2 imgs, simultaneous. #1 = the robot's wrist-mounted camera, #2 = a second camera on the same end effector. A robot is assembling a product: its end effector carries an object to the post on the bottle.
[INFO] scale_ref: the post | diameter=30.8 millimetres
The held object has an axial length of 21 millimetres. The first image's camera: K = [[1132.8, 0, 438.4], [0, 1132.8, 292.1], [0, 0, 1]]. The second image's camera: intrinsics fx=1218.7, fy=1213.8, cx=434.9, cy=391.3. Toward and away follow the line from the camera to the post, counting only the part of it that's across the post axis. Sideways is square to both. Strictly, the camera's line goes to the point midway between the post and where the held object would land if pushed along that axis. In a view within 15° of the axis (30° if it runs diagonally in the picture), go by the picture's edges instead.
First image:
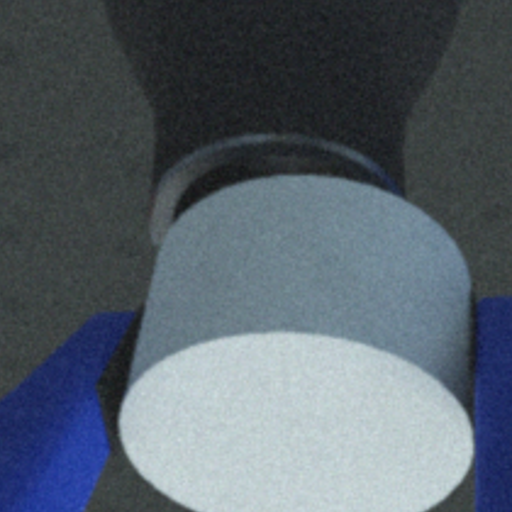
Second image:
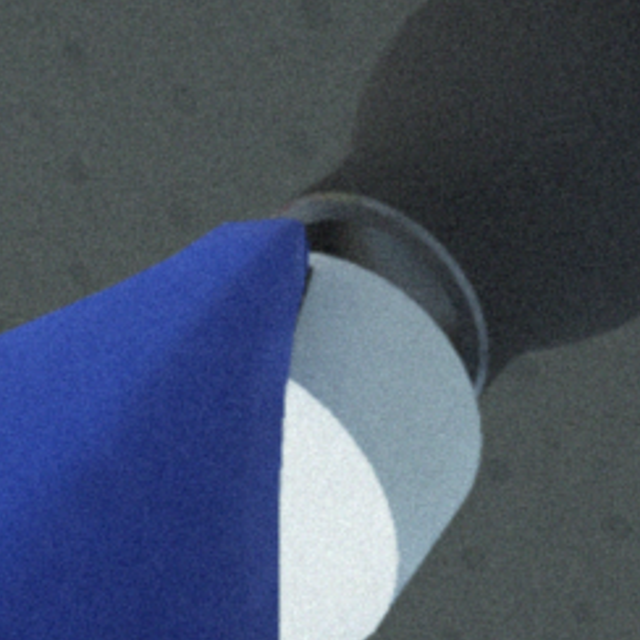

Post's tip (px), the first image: (279, 229)
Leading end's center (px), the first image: (314, 289)
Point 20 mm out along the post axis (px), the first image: (277, 369)
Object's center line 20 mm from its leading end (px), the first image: (299, 436)
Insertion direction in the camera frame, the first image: [-0.07, -0.79, 0.60]
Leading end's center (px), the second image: (326, 406)
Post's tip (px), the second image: (359, 324)
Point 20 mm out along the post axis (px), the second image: (258, 417)
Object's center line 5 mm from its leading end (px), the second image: (304, 429)
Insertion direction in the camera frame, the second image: [0.45, -0.50, 0.74]
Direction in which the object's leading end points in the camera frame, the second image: [0.38, -0.45, 0.81]
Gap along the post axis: 10 mm
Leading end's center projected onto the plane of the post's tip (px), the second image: (374, 359)
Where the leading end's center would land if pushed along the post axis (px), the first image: (314, 220)

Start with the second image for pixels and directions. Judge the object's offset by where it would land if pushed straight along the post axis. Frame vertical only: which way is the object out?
Toward the bottom

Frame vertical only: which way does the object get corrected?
Toward the top

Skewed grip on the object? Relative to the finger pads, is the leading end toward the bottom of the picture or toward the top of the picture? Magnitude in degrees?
0°

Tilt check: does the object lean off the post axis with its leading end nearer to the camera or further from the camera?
Further
